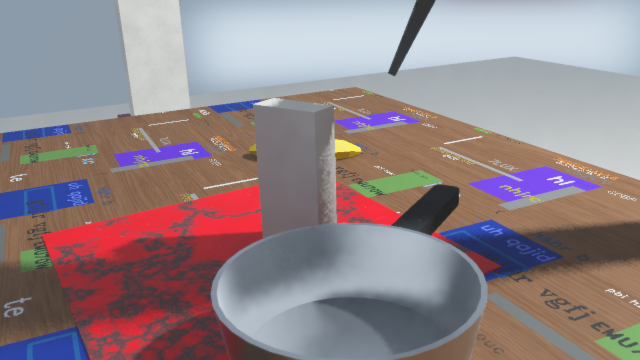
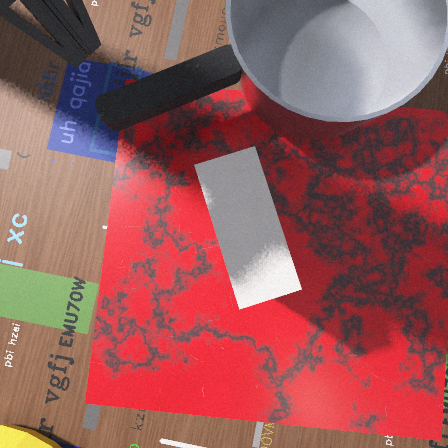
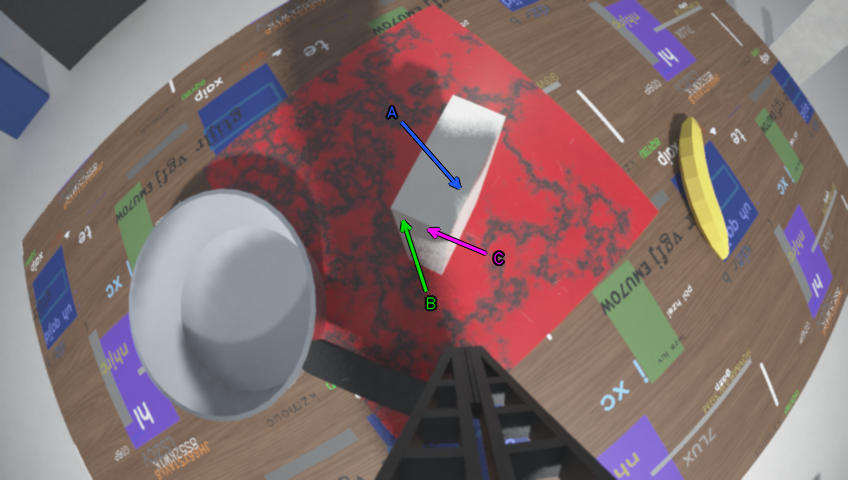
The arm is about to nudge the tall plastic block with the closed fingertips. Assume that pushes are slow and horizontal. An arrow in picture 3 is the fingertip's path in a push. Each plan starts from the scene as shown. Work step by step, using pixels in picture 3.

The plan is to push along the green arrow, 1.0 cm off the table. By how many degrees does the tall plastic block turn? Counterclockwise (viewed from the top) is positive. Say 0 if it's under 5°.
Center of mass: (446, 204)
Path: (425, 290) to (403, 221)
Looking along the push, its line passes 2.7 cm left of the center of mass.
Pushing on the left turns it clockwise.
Answer: -39

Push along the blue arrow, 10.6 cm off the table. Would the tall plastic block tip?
Center of mass: (446, 204)
Path: (402, 122) to (458, 187)
The push is 10.6 cm up, and the edge of the base is 1.6 cm past the center of mass.
Tipping takes table friction over about 0.2, and most tables have more.
Answer: Yes
